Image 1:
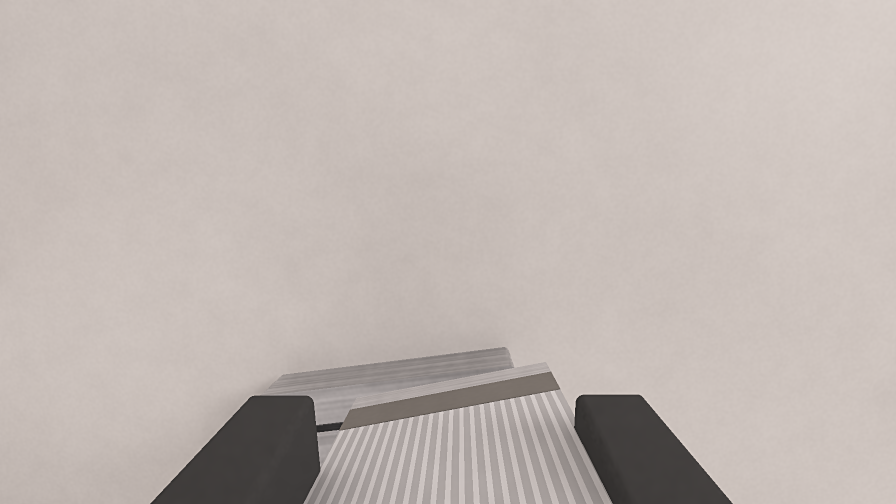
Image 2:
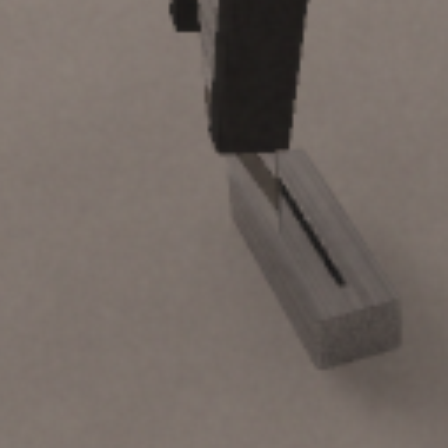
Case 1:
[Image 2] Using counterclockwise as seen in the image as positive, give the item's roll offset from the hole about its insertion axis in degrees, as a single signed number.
4
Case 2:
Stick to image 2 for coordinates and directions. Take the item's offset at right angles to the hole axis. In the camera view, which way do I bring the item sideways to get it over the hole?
To the right
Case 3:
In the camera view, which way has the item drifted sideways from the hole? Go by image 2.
To the left
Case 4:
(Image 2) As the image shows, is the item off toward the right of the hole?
No
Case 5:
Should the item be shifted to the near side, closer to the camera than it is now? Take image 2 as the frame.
Yes
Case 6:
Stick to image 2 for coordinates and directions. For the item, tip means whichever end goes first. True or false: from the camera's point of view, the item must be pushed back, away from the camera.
False
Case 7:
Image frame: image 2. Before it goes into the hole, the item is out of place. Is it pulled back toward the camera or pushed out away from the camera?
Pushed out
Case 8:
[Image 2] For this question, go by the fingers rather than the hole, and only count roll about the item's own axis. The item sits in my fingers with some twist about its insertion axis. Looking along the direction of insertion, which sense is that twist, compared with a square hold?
Counterclockwise
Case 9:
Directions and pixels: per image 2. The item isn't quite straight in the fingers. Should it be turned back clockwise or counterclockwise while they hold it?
It should be turned back clockwise, 11 degrees.
